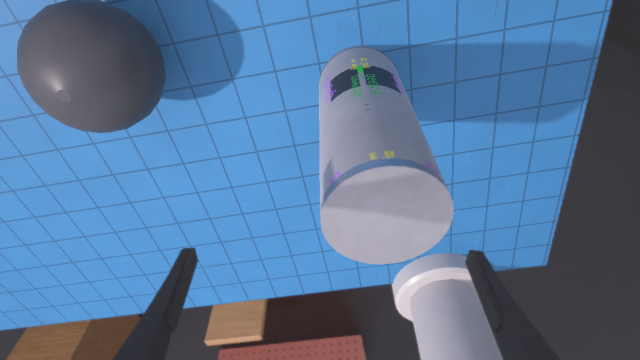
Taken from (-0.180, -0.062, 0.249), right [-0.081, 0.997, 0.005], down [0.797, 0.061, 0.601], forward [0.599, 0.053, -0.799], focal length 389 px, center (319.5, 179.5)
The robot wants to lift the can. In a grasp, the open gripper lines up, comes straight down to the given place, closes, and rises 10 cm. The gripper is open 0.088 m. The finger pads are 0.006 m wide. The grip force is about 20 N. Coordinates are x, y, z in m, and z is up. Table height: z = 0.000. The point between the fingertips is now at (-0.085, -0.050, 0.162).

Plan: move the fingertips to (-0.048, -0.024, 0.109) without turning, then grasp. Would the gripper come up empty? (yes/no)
yes
